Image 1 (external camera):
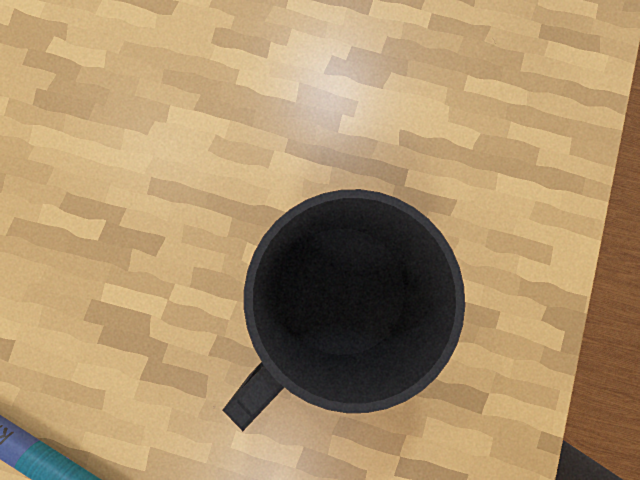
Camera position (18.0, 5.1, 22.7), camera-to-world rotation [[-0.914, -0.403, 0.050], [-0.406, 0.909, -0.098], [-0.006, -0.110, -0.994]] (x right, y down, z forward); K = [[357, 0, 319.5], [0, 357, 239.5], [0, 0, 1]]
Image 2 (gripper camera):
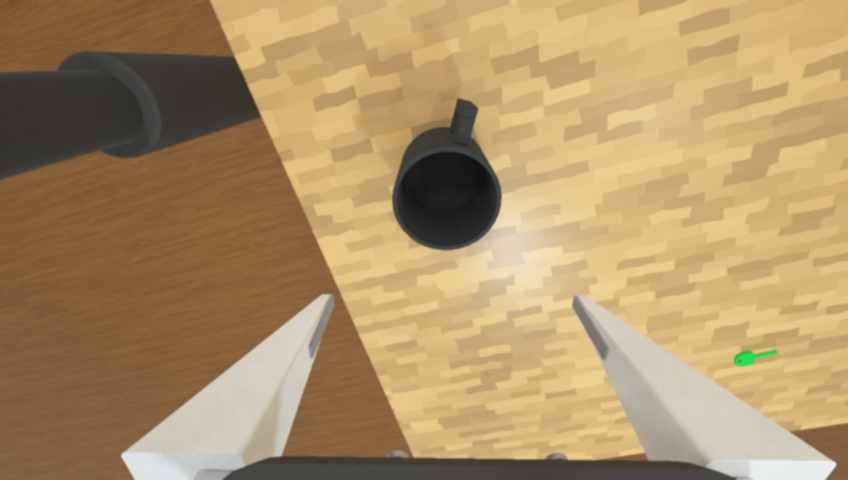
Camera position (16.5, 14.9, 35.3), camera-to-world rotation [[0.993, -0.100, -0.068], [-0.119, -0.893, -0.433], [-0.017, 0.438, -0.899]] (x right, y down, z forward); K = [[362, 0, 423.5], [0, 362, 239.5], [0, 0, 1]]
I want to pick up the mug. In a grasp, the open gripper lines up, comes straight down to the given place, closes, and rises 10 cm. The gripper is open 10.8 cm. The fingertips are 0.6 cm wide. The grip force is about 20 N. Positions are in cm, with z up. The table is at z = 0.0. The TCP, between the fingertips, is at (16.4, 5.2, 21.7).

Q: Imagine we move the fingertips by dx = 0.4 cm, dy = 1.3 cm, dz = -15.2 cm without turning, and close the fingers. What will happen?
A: It's held firmly, and lifts cleanly.

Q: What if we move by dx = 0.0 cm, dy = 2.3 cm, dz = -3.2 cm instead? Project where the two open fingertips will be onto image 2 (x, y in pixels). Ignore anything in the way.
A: (338, 225) and (552, 225)

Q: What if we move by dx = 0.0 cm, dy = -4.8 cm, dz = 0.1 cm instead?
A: (354, 378) and (567, 380)

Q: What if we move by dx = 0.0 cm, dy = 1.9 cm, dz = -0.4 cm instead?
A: (326, 259) and (571, 260)

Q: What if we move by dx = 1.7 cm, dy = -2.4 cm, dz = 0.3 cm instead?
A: (378, 342) and (607, 343)
